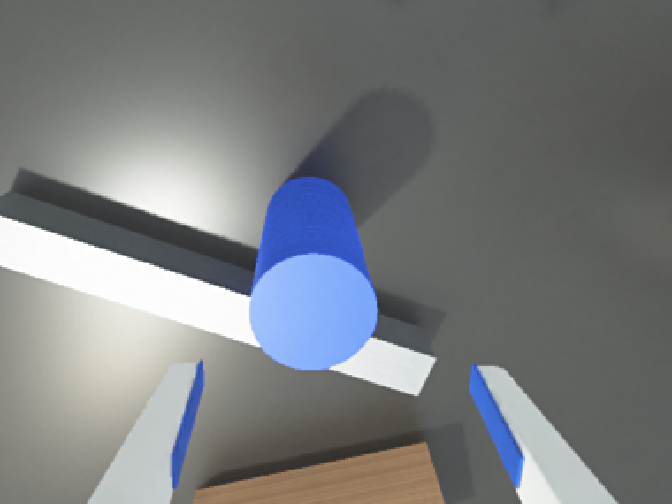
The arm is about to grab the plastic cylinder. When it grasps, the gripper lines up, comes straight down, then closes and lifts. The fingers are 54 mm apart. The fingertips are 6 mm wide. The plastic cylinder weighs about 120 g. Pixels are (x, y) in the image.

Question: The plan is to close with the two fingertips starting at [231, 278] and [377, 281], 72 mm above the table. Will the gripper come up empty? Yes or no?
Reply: No
